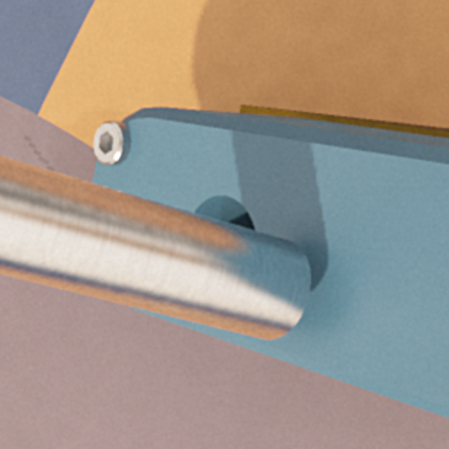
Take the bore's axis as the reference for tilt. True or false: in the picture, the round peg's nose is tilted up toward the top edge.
False
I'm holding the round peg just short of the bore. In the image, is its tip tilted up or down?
Down
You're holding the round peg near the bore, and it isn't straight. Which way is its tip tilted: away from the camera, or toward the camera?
toward
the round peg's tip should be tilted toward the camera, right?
no
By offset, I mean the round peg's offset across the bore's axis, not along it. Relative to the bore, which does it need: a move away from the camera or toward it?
away
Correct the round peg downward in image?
No
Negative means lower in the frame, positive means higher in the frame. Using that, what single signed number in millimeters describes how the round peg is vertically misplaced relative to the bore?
-5.2 mm
